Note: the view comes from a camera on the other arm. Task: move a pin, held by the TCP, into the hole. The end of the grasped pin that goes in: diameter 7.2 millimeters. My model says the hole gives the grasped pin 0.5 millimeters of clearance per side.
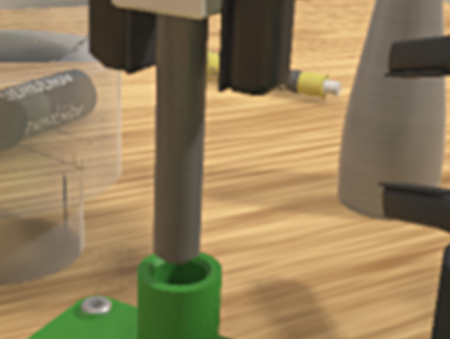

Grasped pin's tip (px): [176, 256]
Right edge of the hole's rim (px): [206, 269]
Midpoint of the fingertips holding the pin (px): [185, 78]
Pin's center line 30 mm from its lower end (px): [181, 64]
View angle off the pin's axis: 61°
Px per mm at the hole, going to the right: 6.5
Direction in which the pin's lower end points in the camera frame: [-0.06, 0.95, 0.31]
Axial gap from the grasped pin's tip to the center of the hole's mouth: 2.9 mm
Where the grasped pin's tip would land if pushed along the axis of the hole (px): [176, 273]
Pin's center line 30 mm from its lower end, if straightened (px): [181, 64]
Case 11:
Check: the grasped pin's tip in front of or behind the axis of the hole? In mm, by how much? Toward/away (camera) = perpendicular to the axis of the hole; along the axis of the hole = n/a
In front, 1.3 mm
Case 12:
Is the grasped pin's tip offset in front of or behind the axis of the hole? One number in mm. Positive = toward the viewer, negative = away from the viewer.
1.3
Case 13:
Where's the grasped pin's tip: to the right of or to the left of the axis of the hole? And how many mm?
Left, 0.6 mm
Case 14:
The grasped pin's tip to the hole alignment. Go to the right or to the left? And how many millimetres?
Right, 0.6 mm
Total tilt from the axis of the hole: 0°
